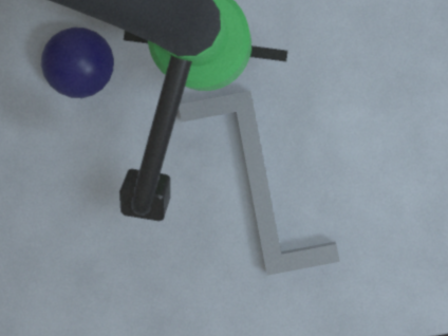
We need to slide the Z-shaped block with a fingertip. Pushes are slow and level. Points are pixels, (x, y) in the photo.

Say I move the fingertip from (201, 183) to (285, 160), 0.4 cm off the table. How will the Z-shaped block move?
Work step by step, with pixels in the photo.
In the photo, it goes mostly right.
The center of mass is at (259, 182).
The push's line passes above the center of mass.
Pushing right, above the center of mass, turns it clockwise.
Answer: It slides, and turns clockwise by about 25° (seen from above).
